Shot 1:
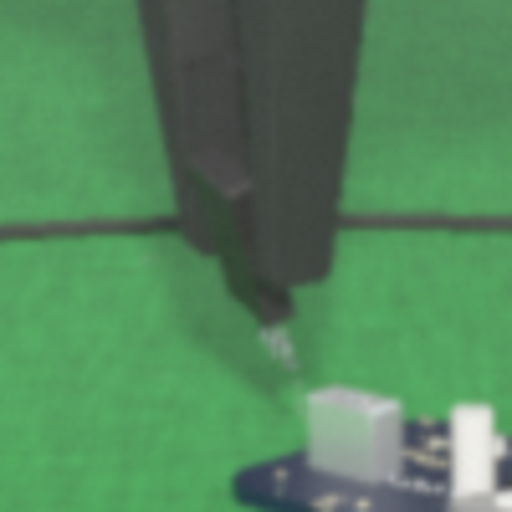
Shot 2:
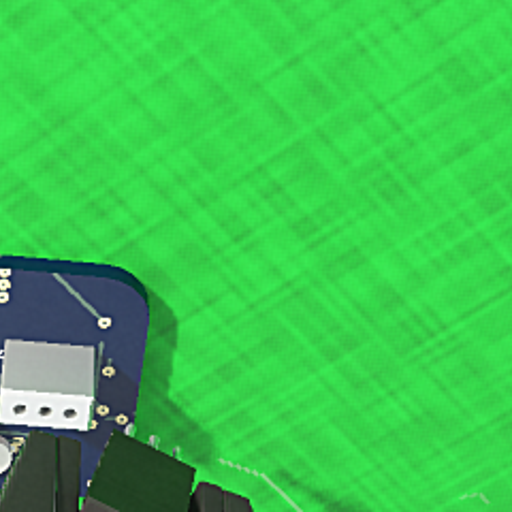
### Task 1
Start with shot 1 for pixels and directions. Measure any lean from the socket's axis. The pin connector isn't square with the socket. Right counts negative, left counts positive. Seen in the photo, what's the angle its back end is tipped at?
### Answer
11°

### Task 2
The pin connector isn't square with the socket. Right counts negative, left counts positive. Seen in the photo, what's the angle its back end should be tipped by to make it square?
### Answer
-11°

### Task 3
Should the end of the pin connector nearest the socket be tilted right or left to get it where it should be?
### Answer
left

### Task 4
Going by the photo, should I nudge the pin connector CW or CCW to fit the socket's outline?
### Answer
Nudge it 17° CCW.

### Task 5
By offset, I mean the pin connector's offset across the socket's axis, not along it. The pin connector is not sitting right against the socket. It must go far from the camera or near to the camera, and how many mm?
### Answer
Near to the camera, by 8 mm.

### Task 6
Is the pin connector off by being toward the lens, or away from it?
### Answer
Away from the lens, 8 mm.

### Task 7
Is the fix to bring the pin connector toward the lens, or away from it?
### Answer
Toward the lens, 8 mm.

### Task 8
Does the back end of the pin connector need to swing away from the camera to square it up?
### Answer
Yes

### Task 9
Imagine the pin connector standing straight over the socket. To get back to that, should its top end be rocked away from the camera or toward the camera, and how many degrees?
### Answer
Away from the camera, 24 degrees.

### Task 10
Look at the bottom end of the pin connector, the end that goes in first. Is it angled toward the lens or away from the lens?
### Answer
away

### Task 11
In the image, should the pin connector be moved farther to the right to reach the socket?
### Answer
Yes

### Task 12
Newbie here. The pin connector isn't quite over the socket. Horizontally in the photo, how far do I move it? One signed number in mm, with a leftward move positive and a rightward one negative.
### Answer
-8 mm

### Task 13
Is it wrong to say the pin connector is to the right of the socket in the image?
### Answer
Yes
